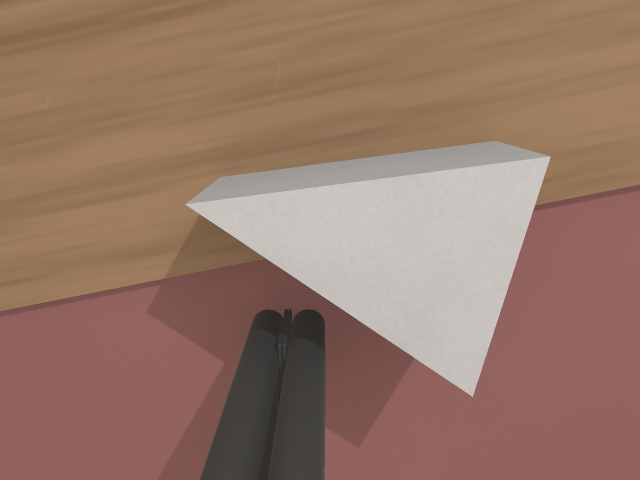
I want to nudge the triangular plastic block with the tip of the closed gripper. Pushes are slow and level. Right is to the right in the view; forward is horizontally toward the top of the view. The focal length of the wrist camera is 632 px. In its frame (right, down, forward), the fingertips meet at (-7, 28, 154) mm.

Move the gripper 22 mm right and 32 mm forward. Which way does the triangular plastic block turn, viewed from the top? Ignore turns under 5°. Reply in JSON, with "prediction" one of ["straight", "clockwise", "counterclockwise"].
{"prediction": "straight"}
